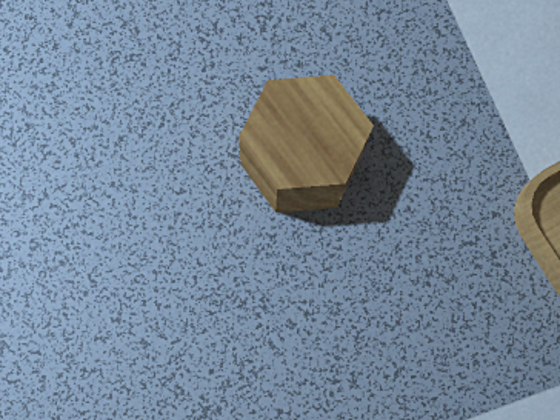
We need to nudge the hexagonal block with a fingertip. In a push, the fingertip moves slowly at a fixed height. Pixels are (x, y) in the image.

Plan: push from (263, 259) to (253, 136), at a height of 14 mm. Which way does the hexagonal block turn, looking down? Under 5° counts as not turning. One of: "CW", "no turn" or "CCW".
CW
